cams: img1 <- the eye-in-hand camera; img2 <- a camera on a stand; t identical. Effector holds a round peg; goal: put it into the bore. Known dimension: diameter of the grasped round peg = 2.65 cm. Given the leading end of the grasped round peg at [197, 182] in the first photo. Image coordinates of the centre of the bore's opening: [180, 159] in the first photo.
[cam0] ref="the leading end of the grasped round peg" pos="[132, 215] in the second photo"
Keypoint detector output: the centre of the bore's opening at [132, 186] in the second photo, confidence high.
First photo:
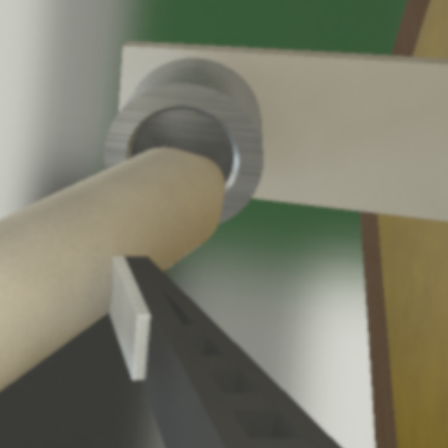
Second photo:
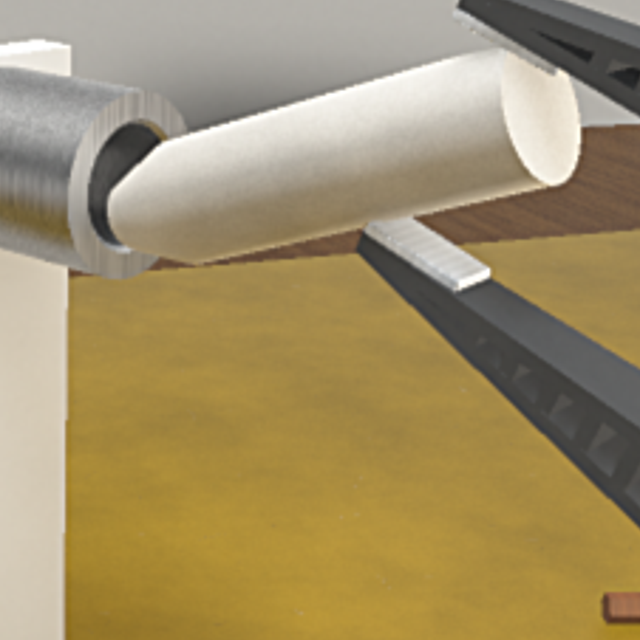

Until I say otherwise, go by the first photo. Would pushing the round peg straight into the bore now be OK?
Not yet. Tilt the round peg's tail end 21° to the right and 3° nearer to the camera, pivoting on its tip. Shift the round peg 5.6 mm to the left and 4.1 mm nearer to the camera. Then guide it straight in.
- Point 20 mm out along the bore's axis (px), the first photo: [174, 182]
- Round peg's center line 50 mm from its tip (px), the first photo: [95, 242]
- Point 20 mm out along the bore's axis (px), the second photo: [204, 202]
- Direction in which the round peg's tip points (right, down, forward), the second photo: [-0.75, 0.13, 0.65]
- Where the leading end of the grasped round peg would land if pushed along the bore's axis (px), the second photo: [117, 212]
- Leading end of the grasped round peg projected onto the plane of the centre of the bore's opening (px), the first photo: [198, 177]

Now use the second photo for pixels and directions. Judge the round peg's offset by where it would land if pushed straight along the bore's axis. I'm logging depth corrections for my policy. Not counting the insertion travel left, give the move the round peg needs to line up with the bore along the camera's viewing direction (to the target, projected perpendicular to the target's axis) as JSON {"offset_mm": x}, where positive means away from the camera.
{"offset_mm": 3.0}

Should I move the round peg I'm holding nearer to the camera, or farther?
I should move it farther.
